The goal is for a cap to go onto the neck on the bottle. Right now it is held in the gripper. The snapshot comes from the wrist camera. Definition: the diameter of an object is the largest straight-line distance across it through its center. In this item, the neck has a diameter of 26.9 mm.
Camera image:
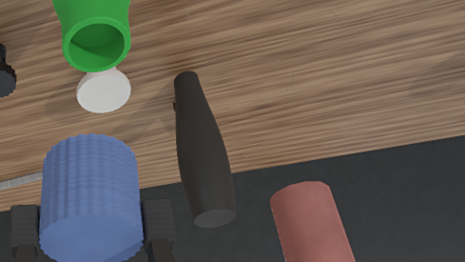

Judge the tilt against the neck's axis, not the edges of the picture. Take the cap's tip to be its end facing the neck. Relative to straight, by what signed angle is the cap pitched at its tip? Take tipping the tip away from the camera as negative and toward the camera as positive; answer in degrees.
-6°
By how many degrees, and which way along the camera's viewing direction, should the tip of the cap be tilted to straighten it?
6° toward the camera
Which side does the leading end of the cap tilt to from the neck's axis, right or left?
Right
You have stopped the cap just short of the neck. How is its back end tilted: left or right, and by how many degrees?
Left, 2°
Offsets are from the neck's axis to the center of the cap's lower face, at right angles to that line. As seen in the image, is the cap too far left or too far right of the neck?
Too far left
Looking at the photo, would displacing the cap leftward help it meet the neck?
No
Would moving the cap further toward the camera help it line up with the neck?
Yes
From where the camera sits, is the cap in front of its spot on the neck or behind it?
behind
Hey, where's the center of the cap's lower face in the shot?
x=89, y=166
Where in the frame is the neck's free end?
x=96, y=47
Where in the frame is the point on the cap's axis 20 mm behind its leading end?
x=90, y=214
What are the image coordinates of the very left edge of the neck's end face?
x=63, y=51
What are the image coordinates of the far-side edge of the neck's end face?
x=97, y=72
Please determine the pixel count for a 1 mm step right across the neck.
2.6
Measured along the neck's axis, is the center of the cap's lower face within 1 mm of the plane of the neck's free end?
No
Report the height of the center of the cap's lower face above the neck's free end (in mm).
54.2 mm
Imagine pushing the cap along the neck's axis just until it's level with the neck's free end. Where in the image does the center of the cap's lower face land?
x=81, y=54
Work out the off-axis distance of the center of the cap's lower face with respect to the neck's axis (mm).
6.4 mm
